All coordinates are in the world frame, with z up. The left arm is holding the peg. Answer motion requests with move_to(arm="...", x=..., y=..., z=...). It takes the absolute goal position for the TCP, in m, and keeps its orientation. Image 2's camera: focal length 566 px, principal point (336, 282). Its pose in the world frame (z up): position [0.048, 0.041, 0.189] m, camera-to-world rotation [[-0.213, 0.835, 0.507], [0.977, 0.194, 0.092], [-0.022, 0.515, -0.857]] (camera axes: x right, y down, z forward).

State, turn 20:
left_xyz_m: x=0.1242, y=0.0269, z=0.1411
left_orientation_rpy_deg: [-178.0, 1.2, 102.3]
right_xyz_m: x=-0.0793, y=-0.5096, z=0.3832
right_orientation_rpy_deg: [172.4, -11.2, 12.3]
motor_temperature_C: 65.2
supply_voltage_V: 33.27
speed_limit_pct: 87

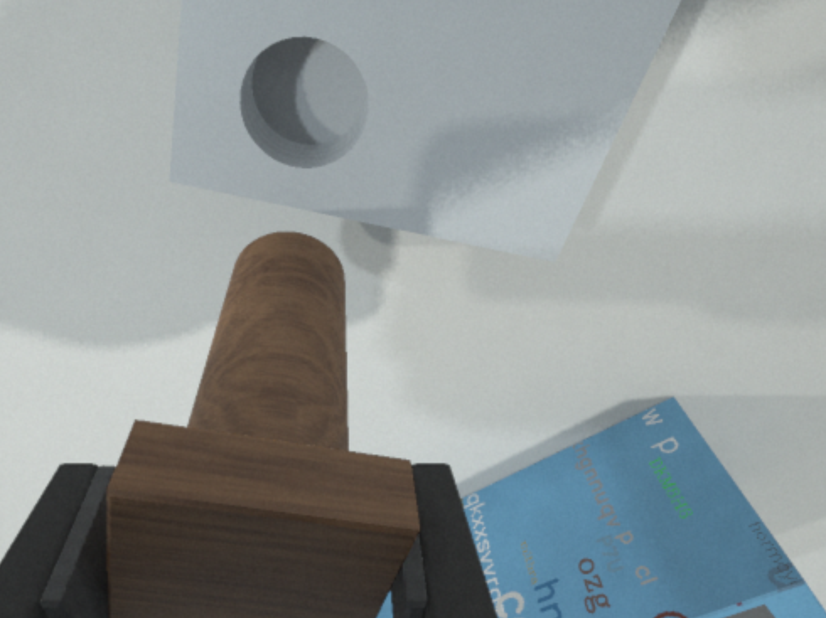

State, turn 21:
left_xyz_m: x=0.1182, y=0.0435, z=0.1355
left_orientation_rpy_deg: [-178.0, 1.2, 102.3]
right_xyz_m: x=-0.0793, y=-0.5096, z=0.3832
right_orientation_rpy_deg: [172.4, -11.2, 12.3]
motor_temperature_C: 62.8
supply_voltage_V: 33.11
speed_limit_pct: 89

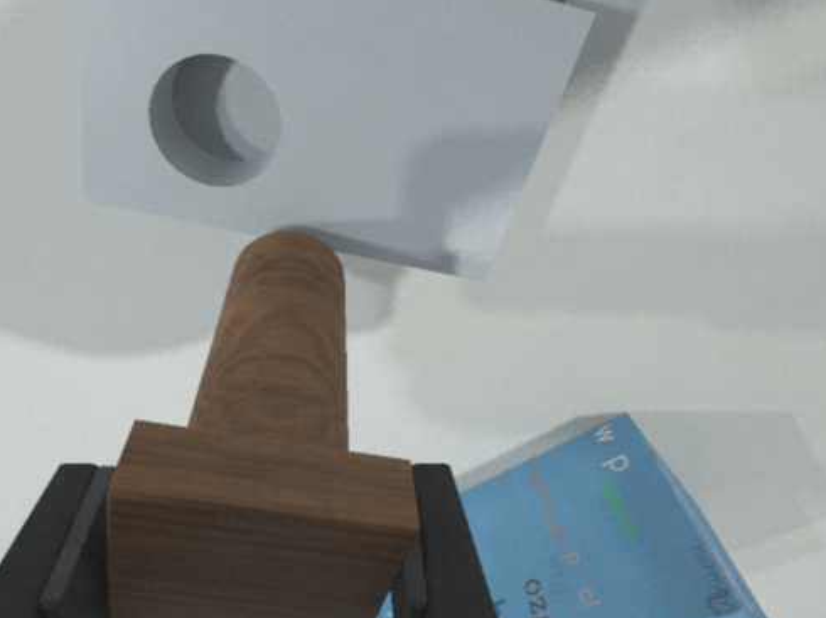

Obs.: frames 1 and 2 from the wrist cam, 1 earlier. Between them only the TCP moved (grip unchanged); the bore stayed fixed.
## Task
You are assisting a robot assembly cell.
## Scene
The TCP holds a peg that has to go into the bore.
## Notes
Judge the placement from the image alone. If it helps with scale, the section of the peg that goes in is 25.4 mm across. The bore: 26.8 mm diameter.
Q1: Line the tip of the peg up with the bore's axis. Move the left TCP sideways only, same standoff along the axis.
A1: move_to(arm="left", x=0.0876, y=0.0229, z=0.1355)

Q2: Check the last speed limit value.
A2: 89%
